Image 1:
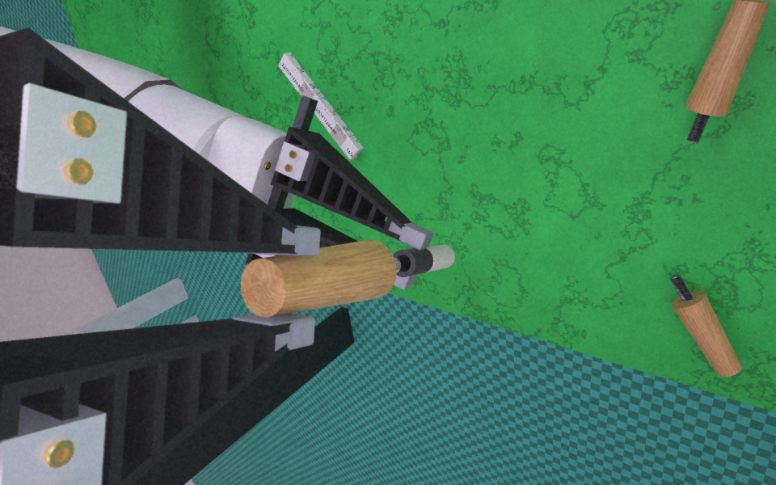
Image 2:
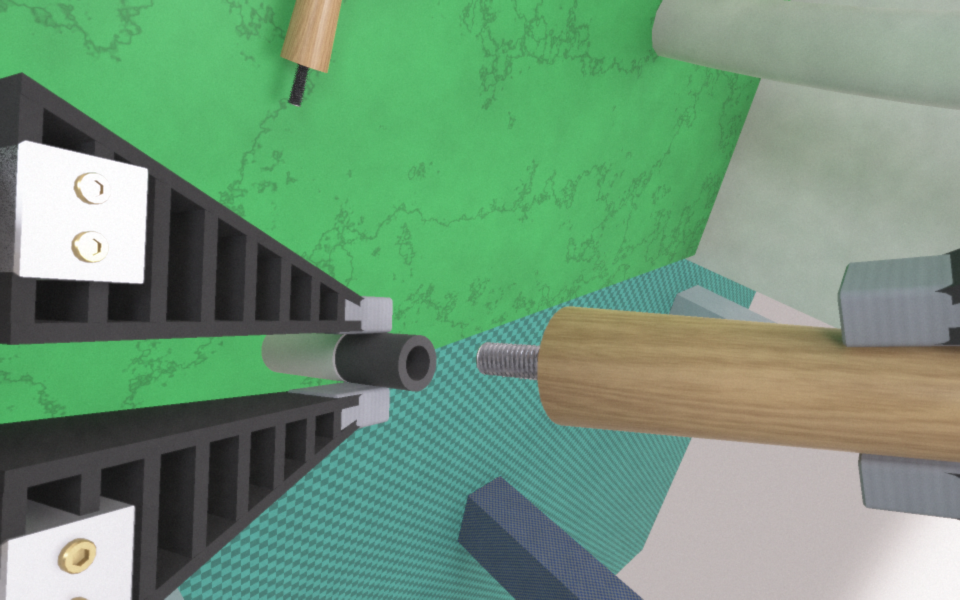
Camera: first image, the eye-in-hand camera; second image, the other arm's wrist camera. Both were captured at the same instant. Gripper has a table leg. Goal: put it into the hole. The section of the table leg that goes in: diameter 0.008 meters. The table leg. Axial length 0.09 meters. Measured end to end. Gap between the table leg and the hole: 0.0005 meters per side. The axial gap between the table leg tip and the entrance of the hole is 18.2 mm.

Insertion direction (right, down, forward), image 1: [0.47, -0.04, 0.88]
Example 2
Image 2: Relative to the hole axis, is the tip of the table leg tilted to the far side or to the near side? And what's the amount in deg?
0°
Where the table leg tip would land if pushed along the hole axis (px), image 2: [428, 353]
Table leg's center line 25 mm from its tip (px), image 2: [578, 366]
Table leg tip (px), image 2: [484, 358]
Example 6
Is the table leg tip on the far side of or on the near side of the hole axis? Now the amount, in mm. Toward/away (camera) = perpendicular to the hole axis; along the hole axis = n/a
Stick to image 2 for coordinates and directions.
3 mm to the far side
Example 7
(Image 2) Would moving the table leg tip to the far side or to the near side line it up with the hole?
Near side
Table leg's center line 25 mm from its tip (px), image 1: [367, 269]
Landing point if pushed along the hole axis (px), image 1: [410, 262]
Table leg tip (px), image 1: [394, 265]
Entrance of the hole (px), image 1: [402, 263]
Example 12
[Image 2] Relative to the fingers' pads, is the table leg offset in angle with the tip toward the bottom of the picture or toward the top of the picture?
Up
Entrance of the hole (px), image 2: [418, 363]
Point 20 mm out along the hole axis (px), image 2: [481, 369]
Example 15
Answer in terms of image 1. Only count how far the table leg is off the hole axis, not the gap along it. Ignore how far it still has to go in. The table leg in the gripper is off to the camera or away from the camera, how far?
To the camera, 4 mm.
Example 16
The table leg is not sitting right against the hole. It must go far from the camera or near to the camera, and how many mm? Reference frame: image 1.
Far from the camera, by 4 mm.
